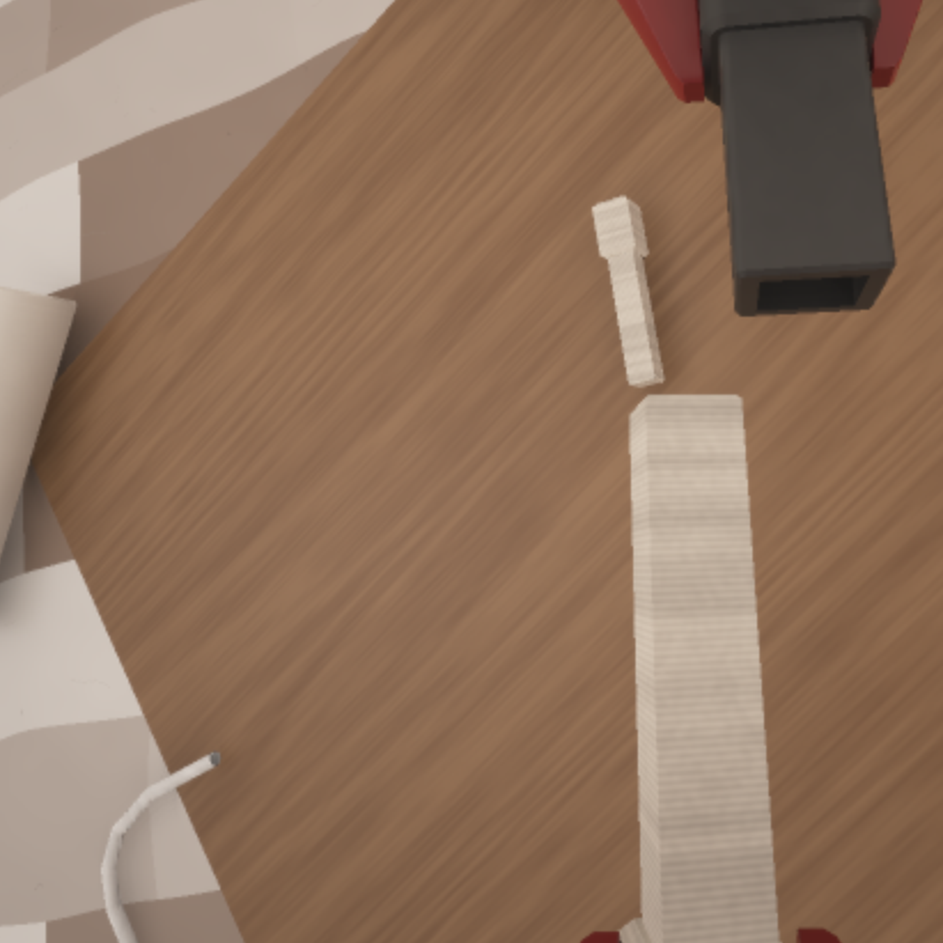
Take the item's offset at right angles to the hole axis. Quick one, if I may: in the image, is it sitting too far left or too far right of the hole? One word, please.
left
